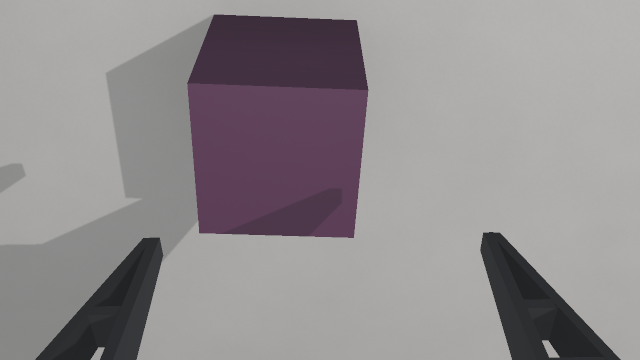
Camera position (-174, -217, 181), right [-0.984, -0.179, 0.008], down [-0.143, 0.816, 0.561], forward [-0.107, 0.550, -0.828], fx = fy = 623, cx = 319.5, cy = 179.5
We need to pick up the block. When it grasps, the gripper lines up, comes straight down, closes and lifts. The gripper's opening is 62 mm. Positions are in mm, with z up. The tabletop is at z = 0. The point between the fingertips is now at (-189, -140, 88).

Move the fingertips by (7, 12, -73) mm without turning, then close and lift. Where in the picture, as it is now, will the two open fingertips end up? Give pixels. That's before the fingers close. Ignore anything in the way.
(185, 115) and (391, 112)

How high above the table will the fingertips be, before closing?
15 mm

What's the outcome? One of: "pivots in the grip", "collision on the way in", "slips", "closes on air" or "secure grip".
secure grip

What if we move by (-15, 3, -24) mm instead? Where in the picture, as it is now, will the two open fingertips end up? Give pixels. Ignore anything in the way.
(247, 197) and (516, 193)

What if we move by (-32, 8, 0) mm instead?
(318, 295) and (619, 290)

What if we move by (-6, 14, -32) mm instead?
(209, 208) and (457, 204)
